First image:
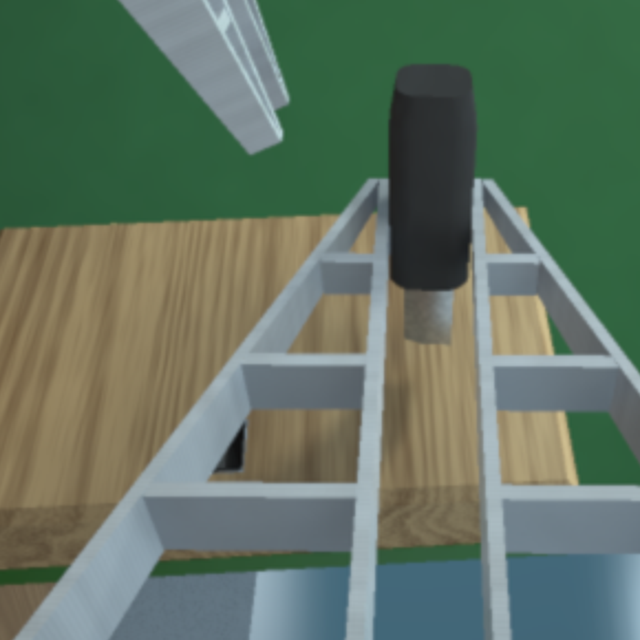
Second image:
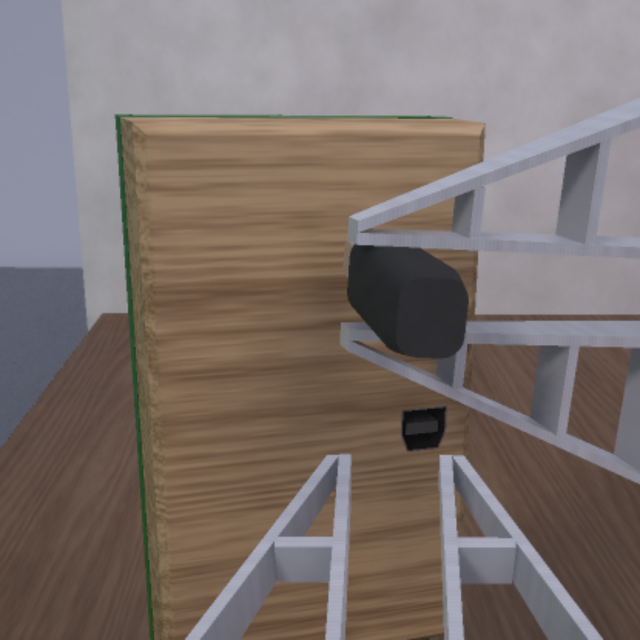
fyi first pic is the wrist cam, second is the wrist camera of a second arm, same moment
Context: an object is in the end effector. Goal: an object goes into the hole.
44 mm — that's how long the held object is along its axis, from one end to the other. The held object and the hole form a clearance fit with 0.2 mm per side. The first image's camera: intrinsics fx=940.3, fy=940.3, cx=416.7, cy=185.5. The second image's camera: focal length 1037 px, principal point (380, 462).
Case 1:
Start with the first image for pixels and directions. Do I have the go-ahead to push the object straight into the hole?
Not yet. Swing the object's back end 3° left and 9° towards the camera, pivoting on its tip. Twist it 4° counterclockwise, as seen from its back end. Shift the object 34.2 mm left and 10.3 mm towards the camera. Then slide it straight in.
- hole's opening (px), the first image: (218, 446)
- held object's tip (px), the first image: (427, 327)
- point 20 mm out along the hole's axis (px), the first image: (196, 370)
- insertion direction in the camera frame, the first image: [0.00, 0.71, 0.70]
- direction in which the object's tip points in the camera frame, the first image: [-0.01, 0.82, 0.57]
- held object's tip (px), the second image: (367, 263)
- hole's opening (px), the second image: (423, 429)
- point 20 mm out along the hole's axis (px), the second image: (469, 466)
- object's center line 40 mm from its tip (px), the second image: (424, 311)
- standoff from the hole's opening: 8.0 mm
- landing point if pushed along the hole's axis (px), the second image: (351, 254)
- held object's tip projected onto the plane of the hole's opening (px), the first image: (427, 357)
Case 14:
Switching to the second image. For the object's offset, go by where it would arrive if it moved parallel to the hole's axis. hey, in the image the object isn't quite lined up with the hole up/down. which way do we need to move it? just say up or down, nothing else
down
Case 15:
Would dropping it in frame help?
Yes
